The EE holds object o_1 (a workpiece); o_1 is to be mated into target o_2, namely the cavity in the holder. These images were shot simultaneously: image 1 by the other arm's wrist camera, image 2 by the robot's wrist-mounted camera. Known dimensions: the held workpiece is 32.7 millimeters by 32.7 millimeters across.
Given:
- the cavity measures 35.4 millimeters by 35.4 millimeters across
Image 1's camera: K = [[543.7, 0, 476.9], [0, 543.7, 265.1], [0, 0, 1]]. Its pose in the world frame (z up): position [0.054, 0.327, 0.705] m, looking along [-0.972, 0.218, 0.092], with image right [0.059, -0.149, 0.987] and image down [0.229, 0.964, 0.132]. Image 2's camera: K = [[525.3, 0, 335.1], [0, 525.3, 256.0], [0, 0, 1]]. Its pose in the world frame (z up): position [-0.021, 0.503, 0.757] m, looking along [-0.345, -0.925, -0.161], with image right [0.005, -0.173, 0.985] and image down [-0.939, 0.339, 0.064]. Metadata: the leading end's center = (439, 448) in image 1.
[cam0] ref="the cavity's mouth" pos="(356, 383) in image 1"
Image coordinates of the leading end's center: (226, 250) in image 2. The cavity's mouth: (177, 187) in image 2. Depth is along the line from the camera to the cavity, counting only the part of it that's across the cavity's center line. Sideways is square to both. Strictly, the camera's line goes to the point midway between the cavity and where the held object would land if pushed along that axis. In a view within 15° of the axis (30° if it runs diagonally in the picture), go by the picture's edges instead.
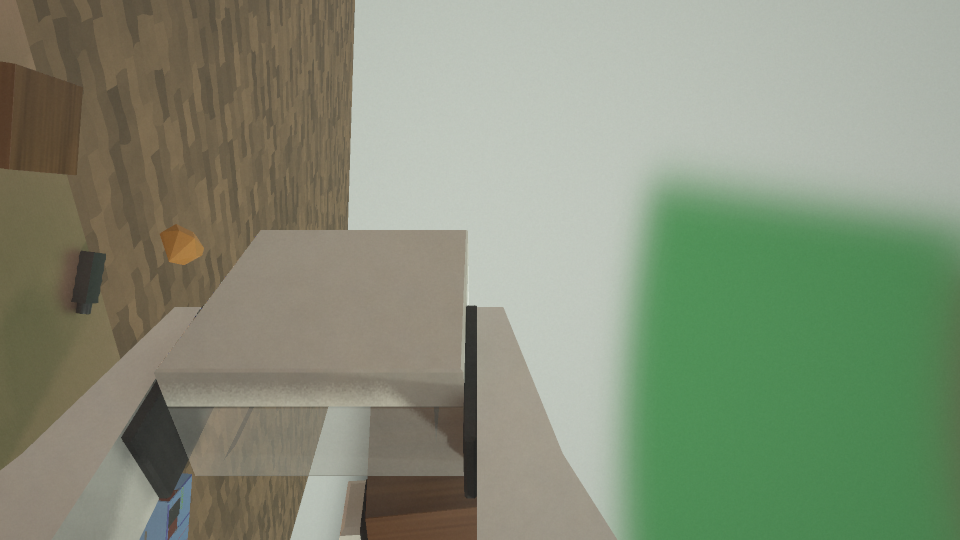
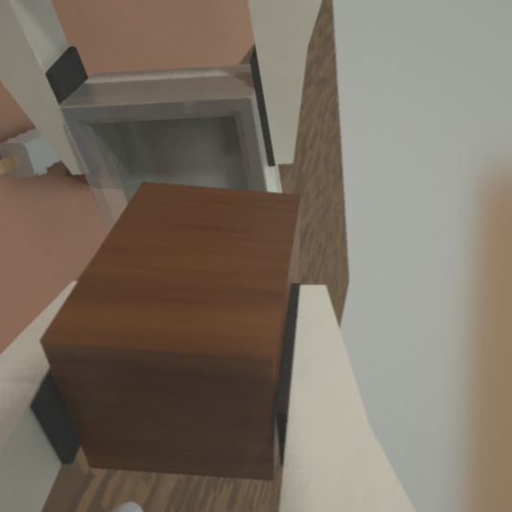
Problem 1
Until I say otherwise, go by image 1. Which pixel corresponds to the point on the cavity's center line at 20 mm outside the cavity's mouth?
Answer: (366, 449)
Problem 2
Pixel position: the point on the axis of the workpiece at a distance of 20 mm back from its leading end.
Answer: (440, 502)
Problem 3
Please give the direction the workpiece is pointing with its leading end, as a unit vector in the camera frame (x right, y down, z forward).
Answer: [0.03, -0.86, -0.51]
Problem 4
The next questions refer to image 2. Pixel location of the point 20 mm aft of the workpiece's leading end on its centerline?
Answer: (206, 312)
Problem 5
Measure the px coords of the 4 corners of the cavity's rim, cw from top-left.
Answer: (86, 127), (233, 119), (256, 240), (130, 245)
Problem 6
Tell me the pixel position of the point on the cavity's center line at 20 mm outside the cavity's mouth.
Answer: (156, 232)
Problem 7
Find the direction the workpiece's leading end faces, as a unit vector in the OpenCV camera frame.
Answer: [0.03, -0.61, 0.79]
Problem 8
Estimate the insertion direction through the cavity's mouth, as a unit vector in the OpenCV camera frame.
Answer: [0.01, -0.61, 0.79]
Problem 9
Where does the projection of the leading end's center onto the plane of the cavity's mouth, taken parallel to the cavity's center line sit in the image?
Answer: (241, 196)
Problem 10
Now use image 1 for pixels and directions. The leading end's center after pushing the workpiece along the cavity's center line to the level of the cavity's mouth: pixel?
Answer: (435, 371)
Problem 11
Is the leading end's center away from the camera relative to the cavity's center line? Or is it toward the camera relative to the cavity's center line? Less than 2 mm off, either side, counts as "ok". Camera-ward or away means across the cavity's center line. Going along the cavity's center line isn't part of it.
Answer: ok
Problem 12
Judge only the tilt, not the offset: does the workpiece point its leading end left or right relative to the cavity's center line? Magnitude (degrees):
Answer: Right, 2°
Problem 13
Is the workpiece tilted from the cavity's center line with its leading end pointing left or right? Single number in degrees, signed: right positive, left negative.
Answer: +2
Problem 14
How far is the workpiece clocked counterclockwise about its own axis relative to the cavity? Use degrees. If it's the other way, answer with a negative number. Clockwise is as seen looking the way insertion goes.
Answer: -8
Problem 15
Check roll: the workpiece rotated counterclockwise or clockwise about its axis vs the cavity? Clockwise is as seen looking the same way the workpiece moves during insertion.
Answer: Clockwise
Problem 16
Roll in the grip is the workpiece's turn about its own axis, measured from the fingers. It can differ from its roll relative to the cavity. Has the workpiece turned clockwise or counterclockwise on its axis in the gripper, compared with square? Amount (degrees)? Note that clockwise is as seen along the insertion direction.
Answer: Clockwise, 3°
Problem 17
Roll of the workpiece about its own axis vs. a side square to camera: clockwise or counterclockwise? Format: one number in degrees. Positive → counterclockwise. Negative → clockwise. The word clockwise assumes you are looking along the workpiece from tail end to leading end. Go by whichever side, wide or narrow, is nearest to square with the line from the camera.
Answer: -4
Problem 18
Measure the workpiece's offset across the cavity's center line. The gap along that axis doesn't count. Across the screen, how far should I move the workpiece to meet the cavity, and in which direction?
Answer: 16 mm to the left
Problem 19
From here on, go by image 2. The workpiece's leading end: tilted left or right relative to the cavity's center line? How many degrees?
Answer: Right, 1°
